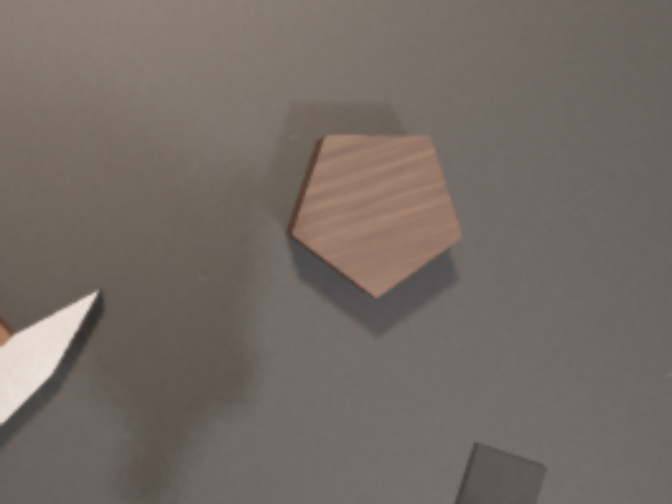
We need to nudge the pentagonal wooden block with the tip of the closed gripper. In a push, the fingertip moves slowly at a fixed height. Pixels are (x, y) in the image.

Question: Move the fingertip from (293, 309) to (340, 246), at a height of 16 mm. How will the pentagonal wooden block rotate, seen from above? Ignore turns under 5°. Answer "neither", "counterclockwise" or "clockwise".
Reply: neither
